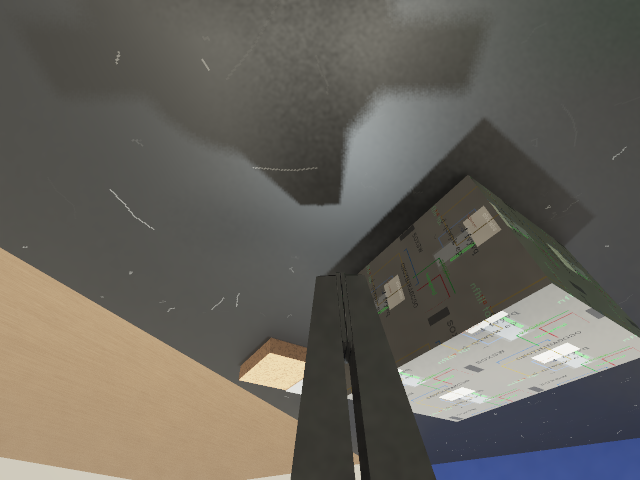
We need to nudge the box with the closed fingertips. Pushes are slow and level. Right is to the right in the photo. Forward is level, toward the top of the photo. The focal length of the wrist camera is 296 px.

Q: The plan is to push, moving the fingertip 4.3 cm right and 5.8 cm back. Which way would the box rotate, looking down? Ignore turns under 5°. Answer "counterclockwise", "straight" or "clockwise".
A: counterclockwise

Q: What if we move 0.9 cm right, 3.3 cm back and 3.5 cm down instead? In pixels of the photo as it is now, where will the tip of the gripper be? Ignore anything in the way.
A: (347, 271)

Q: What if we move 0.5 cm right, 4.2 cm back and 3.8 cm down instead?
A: (338, 278)

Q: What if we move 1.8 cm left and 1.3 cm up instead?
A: (293, 315)
